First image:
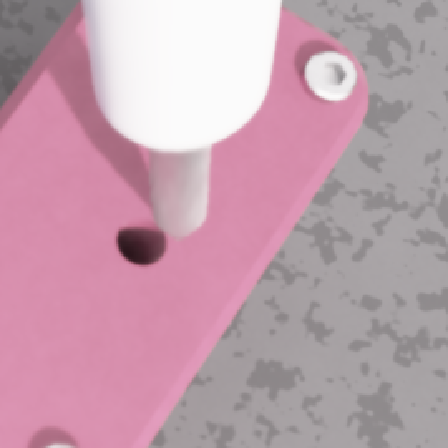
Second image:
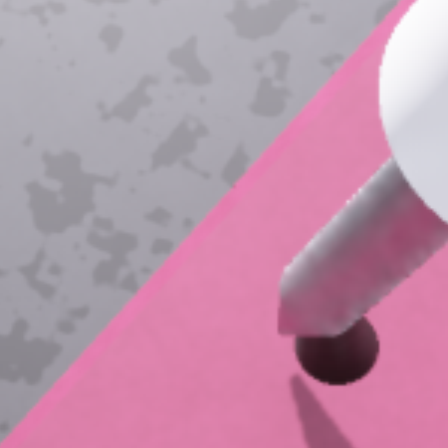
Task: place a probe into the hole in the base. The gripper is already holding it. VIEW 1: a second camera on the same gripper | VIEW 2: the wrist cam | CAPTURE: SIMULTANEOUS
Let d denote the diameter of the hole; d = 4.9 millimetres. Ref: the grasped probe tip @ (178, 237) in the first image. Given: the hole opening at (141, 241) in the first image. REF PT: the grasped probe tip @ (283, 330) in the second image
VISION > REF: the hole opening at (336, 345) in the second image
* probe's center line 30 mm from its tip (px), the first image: (179, 91)
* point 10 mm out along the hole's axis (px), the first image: (179, 210)
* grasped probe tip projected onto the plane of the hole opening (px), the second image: (284, 341)
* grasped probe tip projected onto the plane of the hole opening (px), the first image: (172, 242)
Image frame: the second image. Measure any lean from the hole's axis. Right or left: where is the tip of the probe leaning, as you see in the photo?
left
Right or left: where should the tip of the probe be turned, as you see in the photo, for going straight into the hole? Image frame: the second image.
right
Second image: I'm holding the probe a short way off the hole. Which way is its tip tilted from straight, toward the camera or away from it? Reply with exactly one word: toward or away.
away
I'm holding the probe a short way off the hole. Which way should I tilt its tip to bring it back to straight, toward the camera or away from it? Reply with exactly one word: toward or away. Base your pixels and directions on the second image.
toward
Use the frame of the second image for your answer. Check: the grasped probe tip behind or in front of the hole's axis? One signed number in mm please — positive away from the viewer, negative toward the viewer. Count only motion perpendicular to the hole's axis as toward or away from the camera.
0.4
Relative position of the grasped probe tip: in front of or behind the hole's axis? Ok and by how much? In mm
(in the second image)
behind, 0.4 mm
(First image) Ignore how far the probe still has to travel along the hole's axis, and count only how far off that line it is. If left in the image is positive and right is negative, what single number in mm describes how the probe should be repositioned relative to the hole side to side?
+3.0 mm
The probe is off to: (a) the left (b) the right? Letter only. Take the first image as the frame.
b
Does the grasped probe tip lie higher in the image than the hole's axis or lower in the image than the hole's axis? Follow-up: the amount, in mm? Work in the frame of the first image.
lower, 0.1 mm
